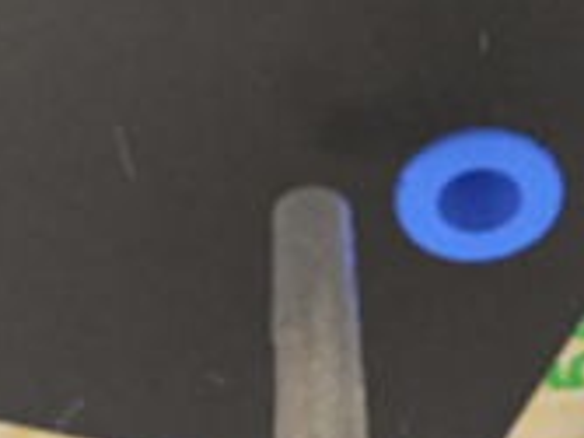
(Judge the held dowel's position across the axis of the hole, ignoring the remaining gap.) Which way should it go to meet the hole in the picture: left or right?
Right
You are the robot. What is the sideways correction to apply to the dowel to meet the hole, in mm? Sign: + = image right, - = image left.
+17 mm
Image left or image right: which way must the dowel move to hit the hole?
Image right
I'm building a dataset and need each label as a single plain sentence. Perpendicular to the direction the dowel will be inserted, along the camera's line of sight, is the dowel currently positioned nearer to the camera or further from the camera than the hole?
It is positioned nearer to the camera.
